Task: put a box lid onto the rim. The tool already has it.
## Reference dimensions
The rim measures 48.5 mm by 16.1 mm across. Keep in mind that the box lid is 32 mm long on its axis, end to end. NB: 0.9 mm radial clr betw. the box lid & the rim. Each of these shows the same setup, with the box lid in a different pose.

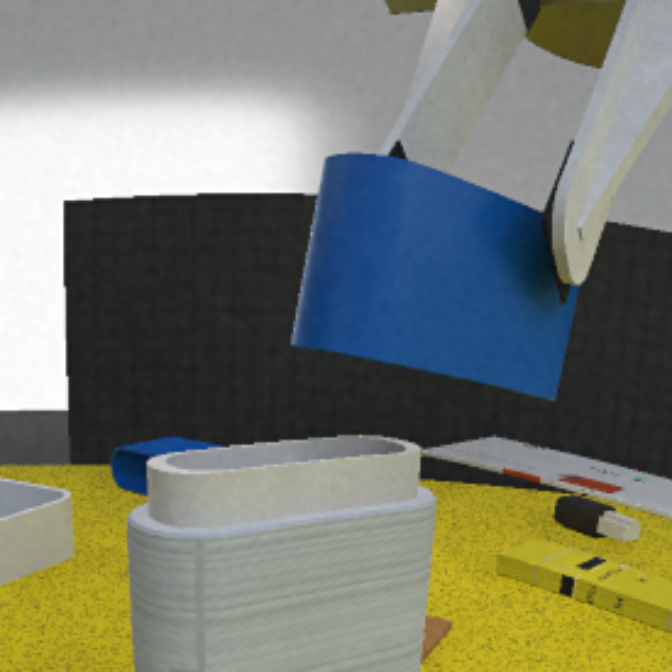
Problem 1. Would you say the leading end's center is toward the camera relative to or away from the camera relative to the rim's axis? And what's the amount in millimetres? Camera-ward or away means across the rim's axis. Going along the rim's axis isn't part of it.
away, 15.8 mm

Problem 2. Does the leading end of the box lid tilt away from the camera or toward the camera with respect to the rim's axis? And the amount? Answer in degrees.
toward, 6°

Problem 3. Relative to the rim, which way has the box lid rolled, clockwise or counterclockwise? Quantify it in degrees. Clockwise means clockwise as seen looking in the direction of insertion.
clockwise, 2°

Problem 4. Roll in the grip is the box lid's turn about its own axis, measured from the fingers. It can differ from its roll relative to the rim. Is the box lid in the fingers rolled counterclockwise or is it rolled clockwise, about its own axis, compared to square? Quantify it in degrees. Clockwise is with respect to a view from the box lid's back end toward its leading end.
clockwise, 27°

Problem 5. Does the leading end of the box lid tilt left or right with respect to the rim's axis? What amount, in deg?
left, 8°
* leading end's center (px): [431, 372]
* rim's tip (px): [291, 451]
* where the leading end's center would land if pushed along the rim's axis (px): [426, 442]

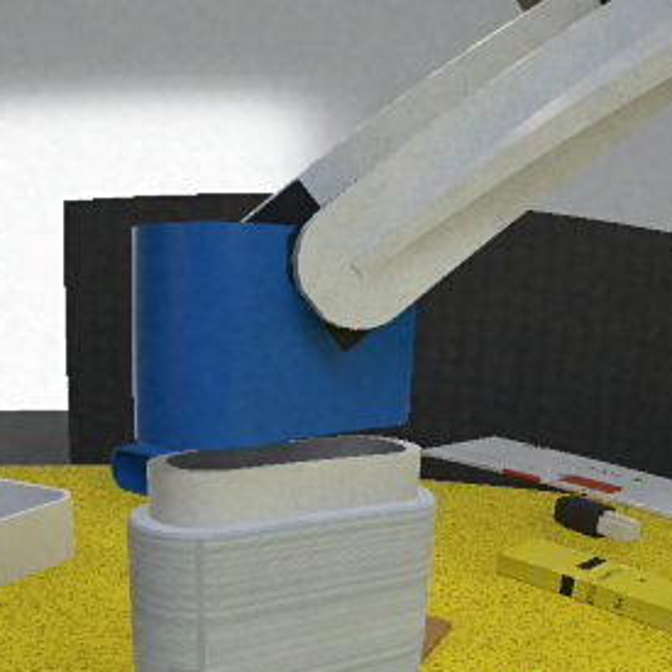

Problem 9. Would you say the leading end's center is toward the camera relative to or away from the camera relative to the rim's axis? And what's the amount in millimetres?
away, 3.6 mm

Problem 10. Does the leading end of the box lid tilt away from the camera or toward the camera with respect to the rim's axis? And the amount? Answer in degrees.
0°

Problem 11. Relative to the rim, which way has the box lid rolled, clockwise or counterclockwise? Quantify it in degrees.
counterclockwise, 15°

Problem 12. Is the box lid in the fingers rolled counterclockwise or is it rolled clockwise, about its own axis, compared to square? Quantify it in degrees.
counterclockwise, 24°

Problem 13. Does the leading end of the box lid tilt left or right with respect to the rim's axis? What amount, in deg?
0°
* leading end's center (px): [282, 426]
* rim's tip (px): [291, 451]
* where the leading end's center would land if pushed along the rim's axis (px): [281, 447]

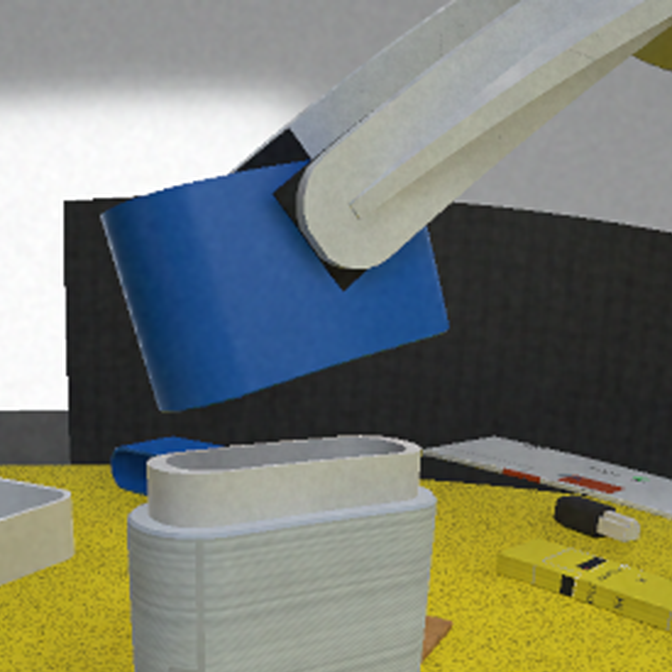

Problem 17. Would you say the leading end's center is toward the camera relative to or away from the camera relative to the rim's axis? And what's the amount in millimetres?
away, 5.9 mm

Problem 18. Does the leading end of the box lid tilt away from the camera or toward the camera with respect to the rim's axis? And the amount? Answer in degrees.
away, 1°

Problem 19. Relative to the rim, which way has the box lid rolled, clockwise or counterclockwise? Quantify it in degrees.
counterclockwise, 1°

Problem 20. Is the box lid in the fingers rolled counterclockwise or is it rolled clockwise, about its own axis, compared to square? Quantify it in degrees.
counterclockwise, 1°

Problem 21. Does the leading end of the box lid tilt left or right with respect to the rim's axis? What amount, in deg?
right, 16°
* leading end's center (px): [311, 363]
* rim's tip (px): [291, 451]
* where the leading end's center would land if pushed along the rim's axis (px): [308, 445]

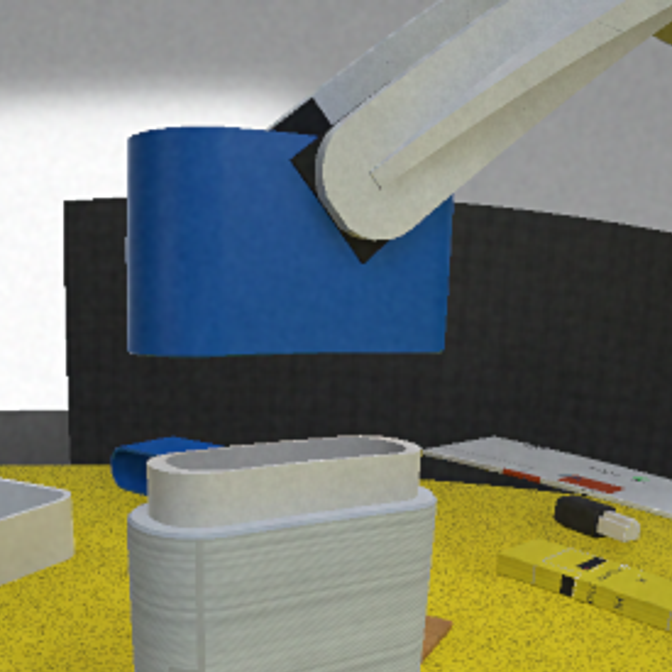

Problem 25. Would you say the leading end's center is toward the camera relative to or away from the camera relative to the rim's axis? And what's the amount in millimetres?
0.0 mm

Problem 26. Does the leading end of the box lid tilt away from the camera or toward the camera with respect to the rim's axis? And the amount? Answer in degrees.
0°

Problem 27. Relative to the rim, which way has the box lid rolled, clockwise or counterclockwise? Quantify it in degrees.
0°

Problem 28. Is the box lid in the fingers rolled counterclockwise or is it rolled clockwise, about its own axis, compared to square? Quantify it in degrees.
0°

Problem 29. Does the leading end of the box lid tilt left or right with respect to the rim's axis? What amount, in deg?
0°
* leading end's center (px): [295, 347]
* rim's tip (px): [291, 451]
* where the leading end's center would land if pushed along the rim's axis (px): [291, 451]
